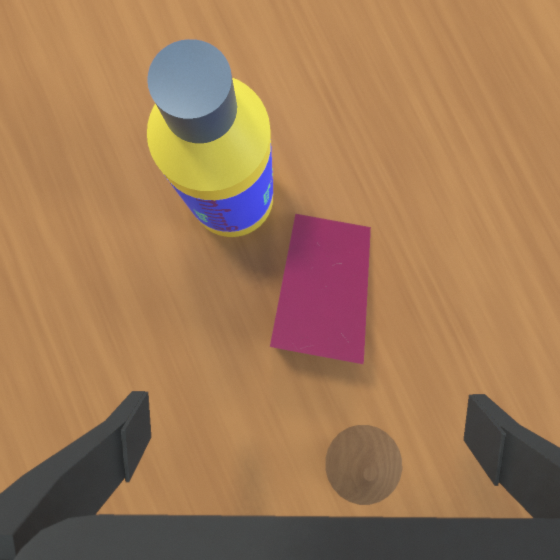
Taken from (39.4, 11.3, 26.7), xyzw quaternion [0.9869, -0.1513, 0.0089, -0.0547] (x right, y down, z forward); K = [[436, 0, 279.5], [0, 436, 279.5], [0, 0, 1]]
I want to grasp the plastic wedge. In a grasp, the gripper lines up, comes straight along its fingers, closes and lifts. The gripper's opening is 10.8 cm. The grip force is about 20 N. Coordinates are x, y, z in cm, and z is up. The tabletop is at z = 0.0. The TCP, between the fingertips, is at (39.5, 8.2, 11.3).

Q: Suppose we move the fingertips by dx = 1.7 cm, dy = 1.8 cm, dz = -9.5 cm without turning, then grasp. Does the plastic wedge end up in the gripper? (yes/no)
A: yes

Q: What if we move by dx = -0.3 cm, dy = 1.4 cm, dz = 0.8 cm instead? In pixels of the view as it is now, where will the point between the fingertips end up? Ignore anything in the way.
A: (288, 381)

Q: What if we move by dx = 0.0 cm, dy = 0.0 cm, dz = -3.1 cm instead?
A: (303, 401)

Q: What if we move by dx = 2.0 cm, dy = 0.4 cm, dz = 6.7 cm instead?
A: (421, 429)

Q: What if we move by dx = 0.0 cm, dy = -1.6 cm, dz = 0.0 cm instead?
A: (322, 461)

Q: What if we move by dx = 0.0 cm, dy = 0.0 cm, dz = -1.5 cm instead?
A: (305, 408)

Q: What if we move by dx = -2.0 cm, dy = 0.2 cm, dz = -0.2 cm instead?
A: (250, 426)

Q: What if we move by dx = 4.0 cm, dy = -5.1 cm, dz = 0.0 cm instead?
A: (468, 530)

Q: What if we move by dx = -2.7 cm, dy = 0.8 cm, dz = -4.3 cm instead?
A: (238, 398)
